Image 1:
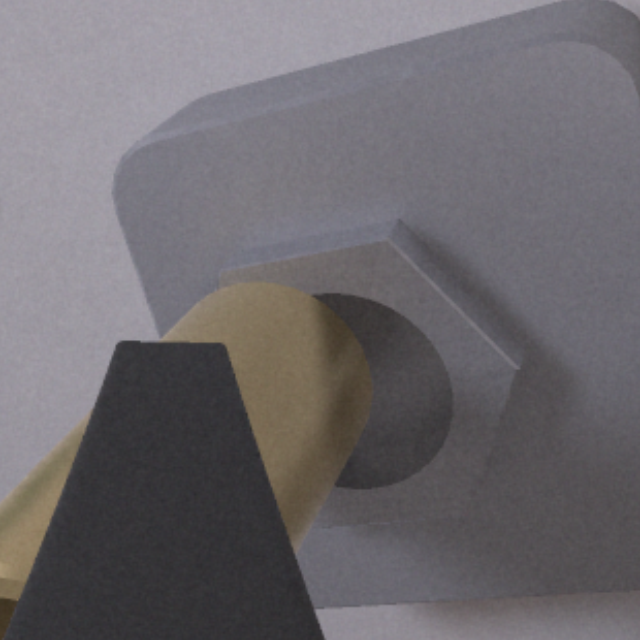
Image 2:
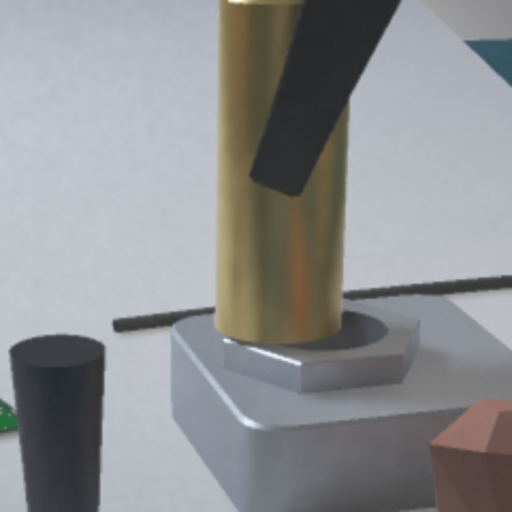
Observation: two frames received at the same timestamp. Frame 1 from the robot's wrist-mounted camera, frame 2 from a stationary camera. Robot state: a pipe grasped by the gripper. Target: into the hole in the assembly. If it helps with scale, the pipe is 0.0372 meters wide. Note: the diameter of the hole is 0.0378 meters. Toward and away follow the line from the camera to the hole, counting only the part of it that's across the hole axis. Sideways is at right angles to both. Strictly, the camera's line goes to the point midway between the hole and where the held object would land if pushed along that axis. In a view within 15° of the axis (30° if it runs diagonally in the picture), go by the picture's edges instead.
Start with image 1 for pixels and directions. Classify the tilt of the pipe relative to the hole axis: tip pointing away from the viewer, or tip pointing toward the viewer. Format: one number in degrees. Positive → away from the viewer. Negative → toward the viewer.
2
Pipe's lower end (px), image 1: (268, 381)
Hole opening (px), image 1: (343, 394)
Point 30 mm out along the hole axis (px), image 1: (294, 480)
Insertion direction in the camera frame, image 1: [0.38, -0.40, 0.83]
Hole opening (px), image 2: (323, 329)
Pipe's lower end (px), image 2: (277, 325)
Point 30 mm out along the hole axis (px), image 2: (326, 229)
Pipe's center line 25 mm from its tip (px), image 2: (279, 241)
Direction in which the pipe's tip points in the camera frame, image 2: [0.02, 0.90, 0.43]
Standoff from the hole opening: 1.0 mm
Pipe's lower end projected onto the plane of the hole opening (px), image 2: (277, 328)
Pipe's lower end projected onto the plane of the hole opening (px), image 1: (269, 379)
